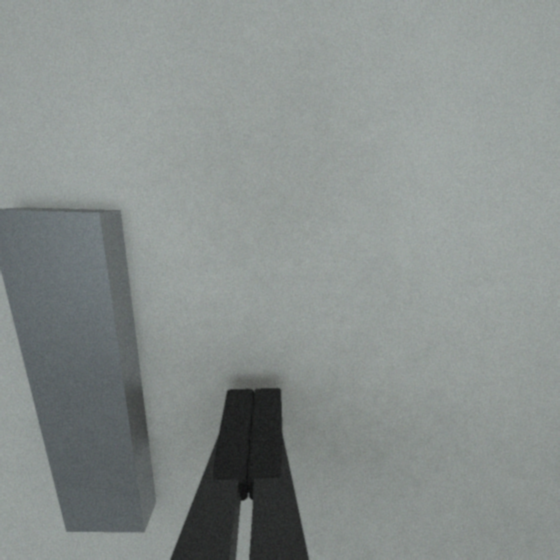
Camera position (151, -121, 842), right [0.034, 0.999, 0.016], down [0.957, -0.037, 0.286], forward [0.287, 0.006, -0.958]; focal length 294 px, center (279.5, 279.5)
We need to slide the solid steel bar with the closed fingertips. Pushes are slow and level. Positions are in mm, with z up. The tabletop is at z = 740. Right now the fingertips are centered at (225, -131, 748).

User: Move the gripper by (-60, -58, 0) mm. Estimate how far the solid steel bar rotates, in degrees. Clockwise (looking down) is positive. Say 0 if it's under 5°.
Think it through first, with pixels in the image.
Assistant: The push goes from (254, 396) to (62, 245).
In the image, it goes mostly left.
The center of mass is at (90, 389). Projected to the push's height, it's at (87, 392).
The push's line passes above the center of mass.
Pushing left, above the center of mass, turns it counterclockwise.
Answer: -18
